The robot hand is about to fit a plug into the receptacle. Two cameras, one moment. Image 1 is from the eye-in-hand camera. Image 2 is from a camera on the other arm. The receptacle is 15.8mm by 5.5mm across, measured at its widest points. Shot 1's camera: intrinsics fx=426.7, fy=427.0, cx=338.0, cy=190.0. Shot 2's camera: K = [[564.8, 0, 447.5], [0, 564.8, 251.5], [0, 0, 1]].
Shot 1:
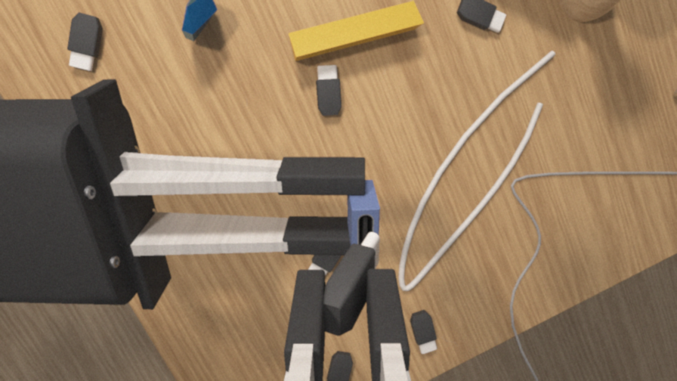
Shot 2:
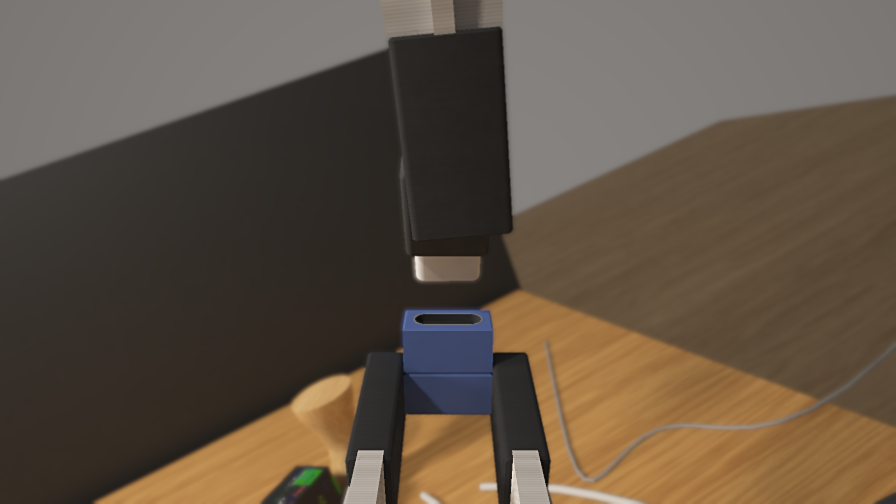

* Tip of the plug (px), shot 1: [373, 248]
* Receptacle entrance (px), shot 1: [365, 231]
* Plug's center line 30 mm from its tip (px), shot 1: [341, 303]
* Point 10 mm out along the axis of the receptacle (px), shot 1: [368, 247]
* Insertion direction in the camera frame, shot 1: [-0.06, -0.50, 0.86]
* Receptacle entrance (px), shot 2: [448, 319]
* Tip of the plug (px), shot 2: [447, 274]
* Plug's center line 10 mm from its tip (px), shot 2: [447, 244]
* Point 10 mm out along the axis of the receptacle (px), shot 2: [448, 280]
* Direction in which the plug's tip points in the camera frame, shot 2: [0.01, 0.70, 0.71]
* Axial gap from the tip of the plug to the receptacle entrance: 10.8 mm
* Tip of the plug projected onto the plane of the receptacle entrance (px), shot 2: [447, 316]
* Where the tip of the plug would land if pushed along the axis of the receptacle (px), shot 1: [369, 231]
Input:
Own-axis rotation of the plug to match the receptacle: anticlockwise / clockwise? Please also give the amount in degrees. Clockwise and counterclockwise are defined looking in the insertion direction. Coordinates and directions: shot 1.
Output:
0.0 degrees
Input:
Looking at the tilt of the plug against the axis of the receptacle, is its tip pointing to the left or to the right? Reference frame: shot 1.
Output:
Right
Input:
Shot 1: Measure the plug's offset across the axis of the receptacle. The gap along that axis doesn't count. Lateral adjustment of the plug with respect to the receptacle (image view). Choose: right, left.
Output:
Left
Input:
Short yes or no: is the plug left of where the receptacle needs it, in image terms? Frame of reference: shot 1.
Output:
No
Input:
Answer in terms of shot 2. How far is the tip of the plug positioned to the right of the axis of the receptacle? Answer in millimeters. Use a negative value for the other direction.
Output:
0.0
